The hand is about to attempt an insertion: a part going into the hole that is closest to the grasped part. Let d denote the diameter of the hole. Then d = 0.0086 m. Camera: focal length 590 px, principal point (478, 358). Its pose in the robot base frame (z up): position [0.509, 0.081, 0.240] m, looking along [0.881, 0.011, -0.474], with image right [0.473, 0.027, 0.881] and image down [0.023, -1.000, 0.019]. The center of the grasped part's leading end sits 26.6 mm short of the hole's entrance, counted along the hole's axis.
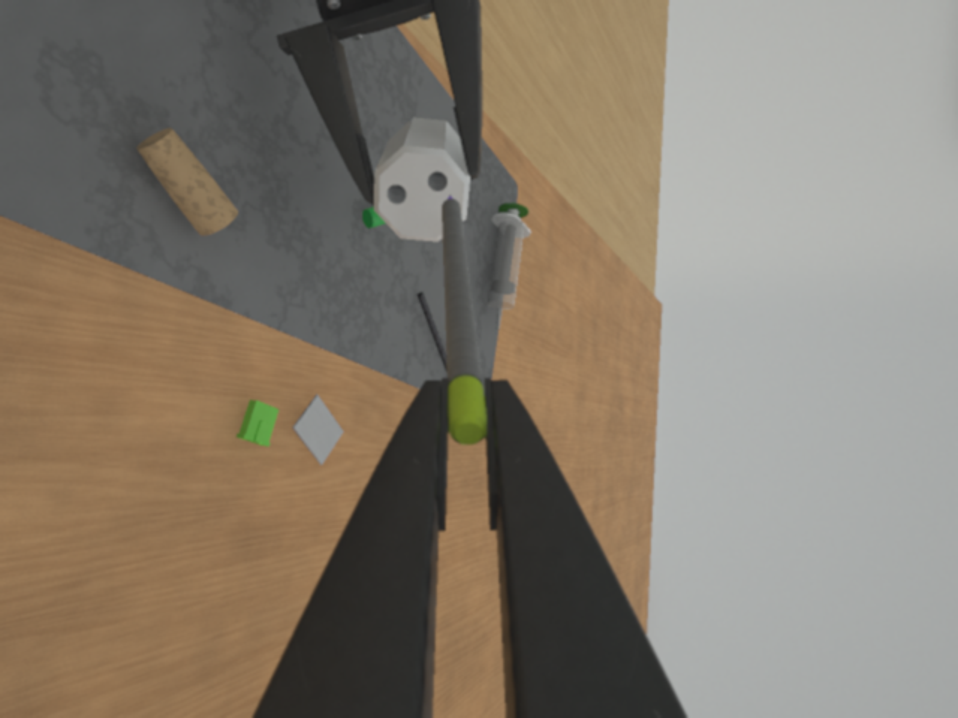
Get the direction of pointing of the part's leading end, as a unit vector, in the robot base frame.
[0.70, 0.54, -0.47]
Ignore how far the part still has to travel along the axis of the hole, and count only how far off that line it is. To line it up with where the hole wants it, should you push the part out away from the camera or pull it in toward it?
Push out
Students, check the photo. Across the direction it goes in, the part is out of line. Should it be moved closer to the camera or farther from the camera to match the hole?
Farther
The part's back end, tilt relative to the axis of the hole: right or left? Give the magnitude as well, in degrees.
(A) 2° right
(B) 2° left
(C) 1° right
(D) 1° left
A
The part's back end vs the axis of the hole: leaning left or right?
Right
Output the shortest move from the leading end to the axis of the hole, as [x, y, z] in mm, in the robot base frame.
[-2.0, -1.6, -5.3]
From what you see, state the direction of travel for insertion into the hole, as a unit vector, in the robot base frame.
[0.72, 0.54, -0.44]
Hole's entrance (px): (437, 181)
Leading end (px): (450, 196)
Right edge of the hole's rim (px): (447, 182)
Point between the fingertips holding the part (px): (466, 394)
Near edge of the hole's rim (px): (438, 171)
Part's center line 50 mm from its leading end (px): (453, 242)
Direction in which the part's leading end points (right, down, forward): [-0.06, -0.53, 0.85]
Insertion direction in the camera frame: [-0.03, -0.53, 0.85]
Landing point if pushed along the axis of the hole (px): (450, 177)
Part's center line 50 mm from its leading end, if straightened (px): (448, 242)
